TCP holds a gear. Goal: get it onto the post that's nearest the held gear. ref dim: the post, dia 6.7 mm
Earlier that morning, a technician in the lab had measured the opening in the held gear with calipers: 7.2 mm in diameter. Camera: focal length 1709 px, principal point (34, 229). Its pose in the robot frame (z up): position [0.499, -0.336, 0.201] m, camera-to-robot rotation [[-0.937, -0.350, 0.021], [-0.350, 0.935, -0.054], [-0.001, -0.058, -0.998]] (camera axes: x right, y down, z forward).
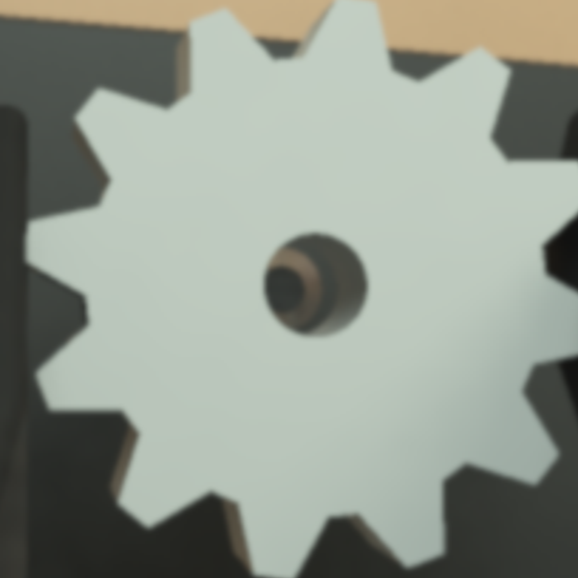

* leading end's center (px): (290, 289)
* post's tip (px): (281, 289)
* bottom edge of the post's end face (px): (281, 313)
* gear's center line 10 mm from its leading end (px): (311, 285)
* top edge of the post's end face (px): (281, 265)
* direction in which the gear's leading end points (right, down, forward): [0.00, 0.06, 1.00]
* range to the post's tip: 13.5 cm
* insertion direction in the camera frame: [0.00, 0.06, 1.00]
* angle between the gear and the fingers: 41 deg
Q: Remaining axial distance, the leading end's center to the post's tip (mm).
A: Unclear from nearly end-on: about 0 to 15 mm. A side view would help.
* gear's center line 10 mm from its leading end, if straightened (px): (311, 285)
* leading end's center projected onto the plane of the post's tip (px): (282, 290)
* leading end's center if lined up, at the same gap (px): (289, 288)
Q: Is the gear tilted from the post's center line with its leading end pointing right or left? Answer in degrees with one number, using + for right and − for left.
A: 0
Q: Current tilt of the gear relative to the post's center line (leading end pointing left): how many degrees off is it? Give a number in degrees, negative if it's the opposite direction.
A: 0
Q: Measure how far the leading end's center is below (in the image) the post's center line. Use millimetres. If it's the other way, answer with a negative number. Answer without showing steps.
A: 0.1
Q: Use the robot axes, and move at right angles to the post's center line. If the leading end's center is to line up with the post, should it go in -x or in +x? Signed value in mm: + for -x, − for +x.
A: -0.1
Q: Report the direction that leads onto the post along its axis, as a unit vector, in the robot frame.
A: [0.00, 0.00, -1.00]
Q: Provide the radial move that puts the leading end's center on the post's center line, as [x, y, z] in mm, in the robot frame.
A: [0.1, -0.1, 0.0]
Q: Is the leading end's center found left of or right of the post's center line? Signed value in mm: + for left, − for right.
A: 0.0
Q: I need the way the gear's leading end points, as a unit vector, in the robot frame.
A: [0.00, 0.00, -1.00]
